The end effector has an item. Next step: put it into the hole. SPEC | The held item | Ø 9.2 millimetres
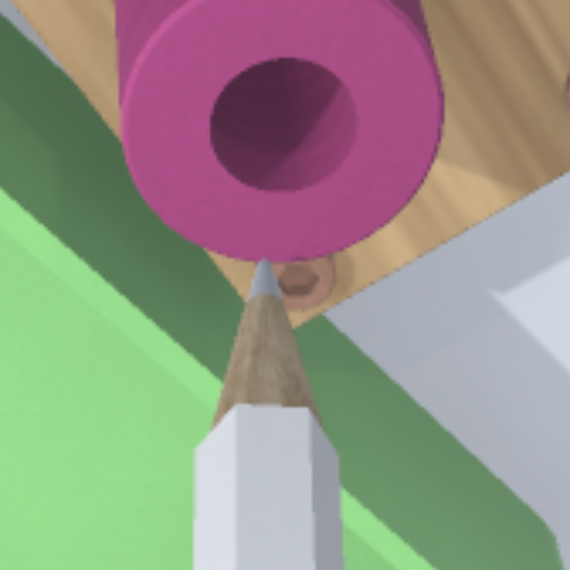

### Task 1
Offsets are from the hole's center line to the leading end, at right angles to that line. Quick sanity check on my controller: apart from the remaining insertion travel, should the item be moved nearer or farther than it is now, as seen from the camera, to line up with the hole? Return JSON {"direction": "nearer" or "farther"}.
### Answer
{"direction": "nearer"}
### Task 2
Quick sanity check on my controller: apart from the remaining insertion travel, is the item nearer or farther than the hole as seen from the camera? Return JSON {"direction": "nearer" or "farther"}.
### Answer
{"direction": "farther"}
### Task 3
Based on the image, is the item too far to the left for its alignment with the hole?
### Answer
Yes
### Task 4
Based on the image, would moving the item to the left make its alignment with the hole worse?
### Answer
Yes
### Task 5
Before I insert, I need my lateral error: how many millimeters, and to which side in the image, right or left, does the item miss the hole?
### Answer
2.6 mm, left
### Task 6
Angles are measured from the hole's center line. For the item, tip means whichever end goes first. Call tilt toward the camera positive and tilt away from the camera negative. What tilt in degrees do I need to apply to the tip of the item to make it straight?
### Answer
-5°
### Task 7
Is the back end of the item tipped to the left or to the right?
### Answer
left
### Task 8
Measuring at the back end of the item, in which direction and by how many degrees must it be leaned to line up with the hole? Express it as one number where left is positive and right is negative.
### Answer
-4°
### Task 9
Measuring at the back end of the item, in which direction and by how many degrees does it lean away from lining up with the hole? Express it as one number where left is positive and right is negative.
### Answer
+4°
